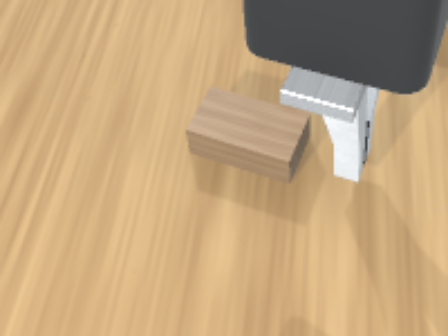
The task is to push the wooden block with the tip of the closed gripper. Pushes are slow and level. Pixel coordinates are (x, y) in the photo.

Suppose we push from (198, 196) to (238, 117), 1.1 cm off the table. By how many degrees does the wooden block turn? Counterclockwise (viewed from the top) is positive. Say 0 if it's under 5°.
-22
